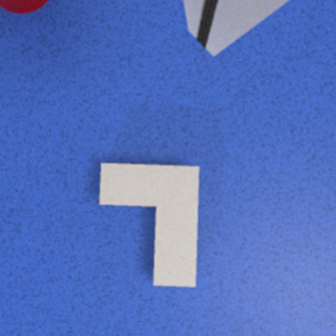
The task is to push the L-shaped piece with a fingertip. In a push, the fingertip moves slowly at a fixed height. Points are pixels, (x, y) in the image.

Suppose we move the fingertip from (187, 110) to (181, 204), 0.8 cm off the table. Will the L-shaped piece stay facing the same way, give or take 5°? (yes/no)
no
